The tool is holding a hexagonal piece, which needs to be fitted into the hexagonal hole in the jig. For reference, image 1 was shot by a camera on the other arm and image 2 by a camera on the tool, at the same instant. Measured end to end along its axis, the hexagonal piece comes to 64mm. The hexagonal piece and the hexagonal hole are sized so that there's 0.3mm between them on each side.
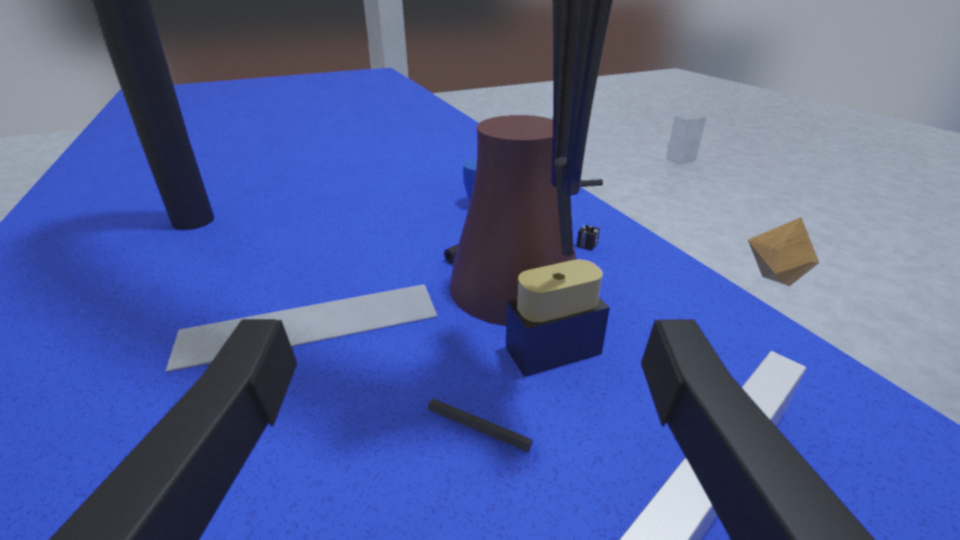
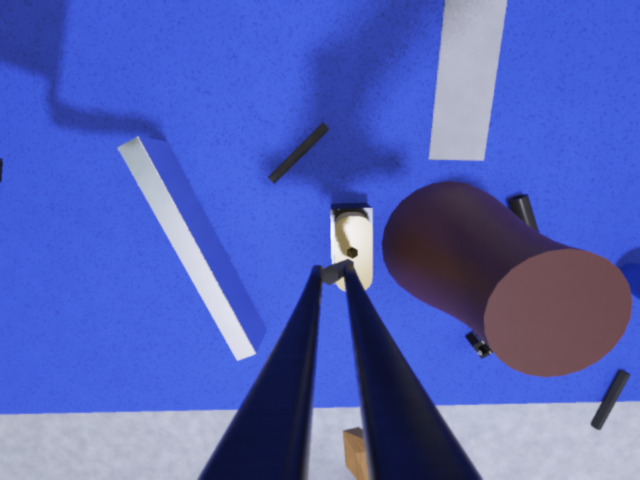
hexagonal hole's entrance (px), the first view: [558, 276]
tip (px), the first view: [567, 252]
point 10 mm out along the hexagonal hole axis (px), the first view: [560, 262]
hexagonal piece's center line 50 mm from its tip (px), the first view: [563, 184]
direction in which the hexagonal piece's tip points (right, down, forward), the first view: [0.18, 0.68, 0.71]
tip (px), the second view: [348, 265]
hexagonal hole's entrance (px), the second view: [352, 252]
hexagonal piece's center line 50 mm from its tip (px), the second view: [335, 272]
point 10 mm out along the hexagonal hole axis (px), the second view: [353, 257]
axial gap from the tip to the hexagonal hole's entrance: 0.0189 m
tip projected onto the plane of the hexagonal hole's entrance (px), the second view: [347, 256]
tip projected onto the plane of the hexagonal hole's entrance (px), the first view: [565, 278]
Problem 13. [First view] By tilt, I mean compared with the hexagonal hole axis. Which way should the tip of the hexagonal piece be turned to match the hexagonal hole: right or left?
Left
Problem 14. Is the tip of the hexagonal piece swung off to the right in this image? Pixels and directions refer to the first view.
Yes.
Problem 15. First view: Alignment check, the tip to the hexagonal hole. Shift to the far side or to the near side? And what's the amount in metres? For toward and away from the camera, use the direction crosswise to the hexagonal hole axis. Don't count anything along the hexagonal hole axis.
far side, 0.0017 m
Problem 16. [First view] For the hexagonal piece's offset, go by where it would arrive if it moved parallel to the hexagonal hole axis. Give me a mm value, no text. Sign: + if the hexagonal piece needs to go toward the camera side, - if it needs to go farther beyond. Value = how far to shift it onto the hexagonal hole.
-1.7
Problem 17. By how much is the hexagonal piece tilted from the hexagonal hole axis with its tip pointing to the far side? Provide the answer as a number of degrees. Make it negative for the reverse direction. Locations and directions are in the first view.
+15
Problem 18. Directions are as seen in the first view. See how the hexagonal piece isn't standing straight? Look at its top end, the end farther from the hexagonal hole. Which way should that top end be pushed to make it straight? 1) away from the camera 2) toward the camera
1
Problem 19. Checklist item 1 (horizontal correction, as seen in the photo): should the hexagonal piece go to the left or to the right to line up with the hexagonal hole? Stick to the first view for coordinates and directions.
Left
